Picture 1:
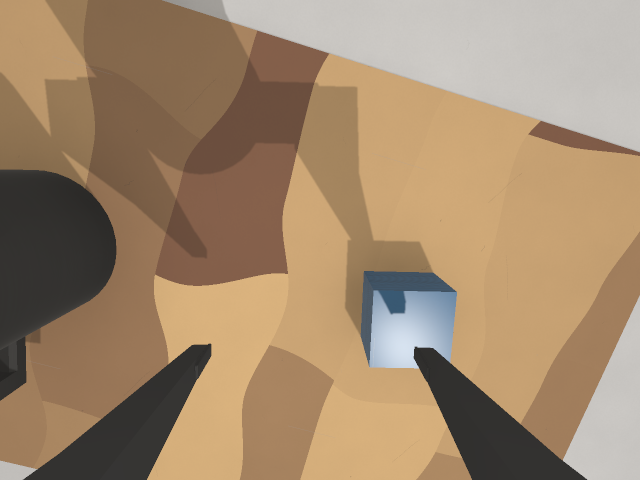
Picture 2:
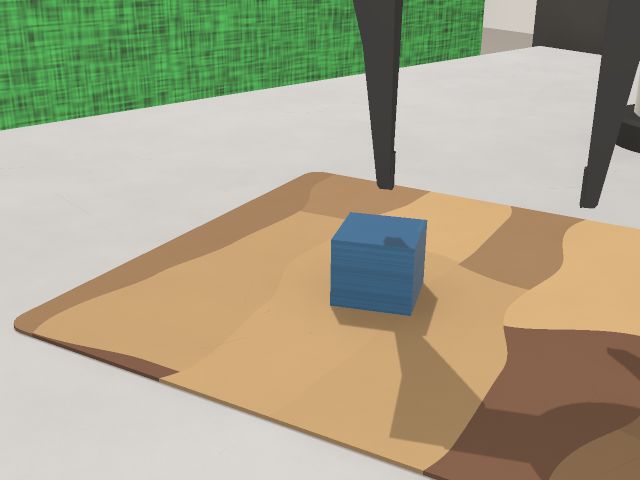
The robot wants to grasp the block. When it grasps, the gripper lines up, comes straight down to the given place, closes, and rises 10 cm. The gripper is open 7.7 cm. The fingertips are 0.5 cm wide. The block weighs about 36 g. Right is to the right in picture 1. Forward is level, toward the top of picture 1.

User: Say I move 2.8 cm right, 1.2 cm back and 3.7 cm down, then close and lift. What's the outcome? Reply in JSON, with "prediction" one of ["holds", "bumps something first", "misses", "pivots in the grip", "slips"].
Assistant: {"prediction": "holds"}
